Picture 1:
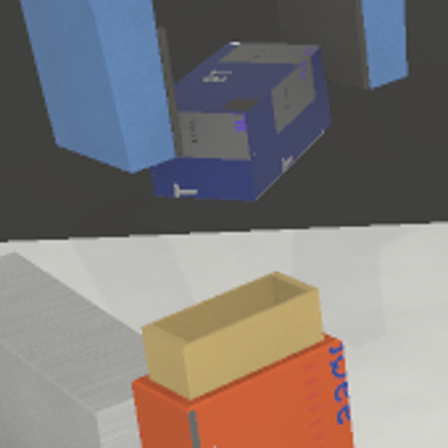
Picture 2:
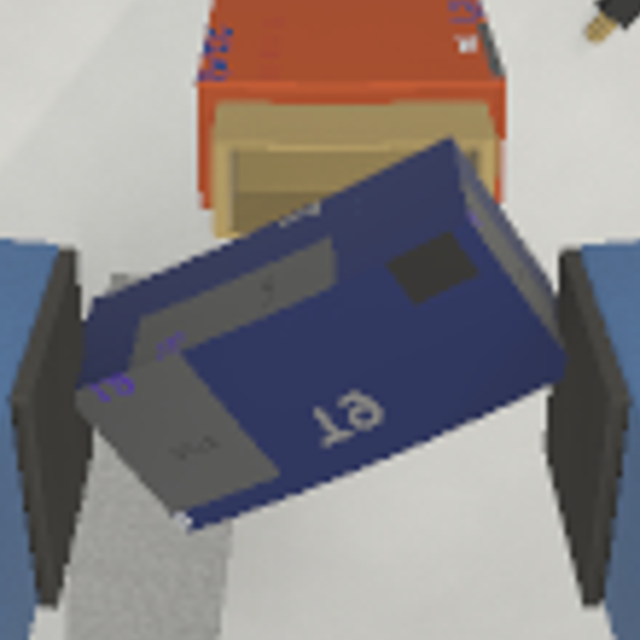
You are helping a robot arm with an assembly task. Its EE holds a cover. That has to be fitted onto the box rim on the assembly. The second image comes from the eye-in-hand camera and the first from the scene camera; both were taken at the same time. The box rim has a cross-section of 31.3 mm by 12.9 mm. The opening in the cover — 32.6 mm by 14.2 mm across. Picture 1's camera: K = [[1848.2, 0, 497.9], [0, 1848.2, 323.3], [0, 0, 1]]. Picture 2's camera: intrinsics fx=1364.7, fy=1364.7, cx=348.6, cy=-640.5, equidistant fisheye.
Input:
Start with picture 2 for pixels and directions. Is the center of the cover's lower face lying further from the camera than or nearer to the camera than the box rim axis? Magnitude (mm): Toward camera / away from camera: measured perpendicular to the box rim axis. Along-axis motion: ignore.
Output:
5.3 mm nearer
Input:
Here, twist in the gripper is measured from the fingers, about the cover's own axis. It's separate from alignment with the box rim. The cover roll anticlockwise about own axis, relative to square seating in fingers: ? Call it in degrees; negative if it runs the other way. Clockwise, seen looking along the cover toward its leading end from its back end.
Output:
30
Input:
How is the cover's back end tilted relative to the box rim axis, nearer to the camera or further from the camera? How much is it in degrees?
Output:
0 degrees
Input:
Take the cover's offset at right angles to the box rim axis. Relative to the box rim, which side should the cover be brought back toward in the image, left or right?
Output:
Right
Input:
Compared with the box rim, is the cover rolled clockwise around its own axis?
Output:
No
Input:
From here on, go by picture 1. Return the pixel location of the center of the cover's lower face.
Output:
(246, 160)
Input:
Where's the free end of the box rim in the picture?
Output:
(231, 307)
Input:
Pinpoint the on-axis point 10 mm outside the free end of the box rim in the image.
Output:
(224, 258)
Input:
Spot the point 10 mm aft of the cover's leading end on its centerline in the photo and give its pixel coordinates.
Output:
(239, 106)
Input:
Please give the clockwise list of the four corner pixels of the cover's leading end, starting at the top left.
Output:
(154, 196), (238, 122), (331, 126), (255, 202)
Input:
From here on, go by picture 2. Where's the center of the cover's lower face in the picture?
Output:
(320, 294)
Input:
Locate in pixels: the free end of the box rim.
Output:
(354, 193)
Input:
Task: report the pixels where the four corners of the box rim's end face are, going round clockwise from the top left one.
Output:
(211, 142), (497, 140), (493, 236), (213, 238)
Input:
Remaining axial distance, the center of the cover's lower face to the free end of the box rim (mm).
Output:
29.2 mm
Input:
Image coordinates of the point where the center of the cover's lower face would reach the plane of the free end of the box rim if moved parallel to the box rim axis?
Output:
(318, 153)
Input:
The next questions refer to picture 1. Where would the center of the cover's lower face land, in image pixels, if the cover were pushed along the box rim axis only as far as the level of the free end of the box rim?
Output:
(265, 307)
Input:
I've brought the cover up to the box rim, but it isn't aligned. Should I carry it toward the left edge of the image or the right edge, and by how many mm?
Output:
The left edge, 6.2 mm
